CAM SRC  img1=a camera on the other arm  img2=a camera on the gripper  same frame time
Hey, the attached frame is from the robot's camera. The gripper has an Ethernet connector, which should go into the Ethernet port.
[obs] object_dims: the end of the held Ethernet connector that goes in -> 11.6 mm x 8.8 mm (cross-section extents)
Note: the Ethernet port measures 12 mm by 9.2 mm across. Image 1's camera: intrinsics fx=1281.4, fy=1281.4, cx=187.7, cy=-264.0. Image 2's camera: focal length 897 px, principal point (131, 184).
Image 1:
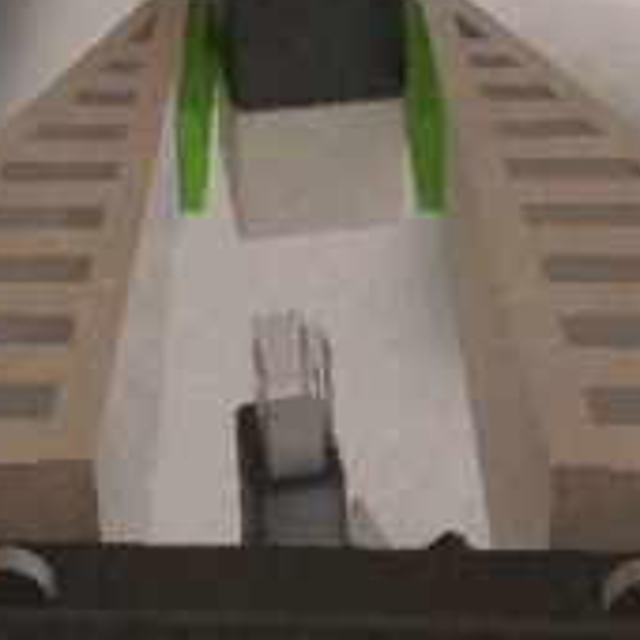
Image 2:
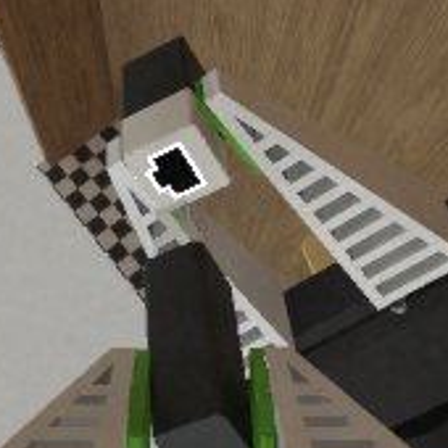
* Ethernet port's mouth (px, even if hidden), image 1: (308, 180)
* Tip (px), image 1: (284, 343)
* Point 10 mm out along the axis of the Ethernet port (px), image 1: (311, 253)
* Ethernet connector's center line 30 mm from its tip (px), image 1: (292, 531)
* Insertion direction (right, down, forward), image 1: [-0.06, -0.96, -0.29]
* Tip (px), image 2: (182, 224)
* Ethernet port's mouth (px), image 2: (177, 171)
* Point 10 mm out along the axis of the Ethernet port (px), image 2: (179, 197)
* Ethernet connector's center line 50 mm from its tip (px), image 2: (204, 427)
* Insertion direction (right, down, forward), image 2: [-0.01, -0.59, 0.81]
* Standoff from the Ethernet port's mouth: 28 mm
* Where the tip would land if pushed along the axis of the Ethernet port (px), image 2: (175, 146)
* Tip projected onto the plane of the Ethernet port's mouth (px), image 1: (276, 151)
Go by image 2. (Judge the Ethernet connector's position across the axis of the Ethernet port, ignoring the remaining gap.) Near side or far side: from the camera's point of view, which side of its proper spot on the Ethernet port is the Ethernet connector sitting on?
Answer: Near side
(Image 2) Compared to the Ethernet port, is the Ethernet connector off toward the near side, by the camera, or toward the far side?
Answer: Toward the near side, 7 mm.
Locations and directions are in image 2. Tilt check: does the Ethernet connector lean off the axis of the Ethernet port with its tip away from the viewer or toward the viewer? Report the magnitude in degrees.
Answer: Toward, 1°
